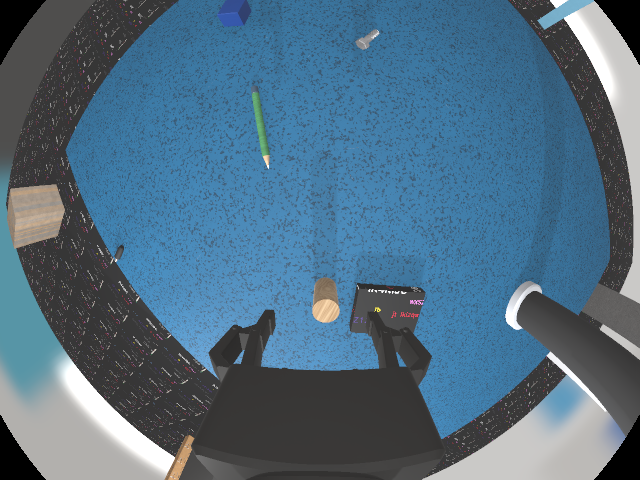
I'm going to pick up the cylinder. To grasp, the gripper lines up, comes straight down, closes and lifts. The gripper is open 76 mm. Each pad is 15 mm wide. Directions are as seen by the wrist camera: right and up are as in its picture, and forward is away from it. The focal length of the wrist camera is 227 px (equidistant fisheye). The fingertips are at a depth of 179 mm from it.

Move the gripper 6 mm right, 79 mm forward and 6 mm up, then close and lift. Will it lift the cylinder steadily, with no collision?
Yes

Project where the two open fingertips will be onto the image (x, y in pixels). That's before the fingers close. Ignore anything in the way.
(292, 290) and (358, 291)

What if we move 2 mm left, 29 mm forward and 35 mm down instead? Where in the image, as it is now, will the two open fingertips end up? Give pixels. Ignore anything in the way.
(280, 340) and (356, 342)

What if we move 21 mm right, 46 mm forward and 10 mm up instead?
(303, 294) and (377, 294)

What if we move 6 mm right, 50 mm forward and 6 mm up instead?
(290, 297) and (363, 298)

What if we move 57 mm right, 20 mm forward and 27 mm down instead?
(340, 337) and (415, 333)
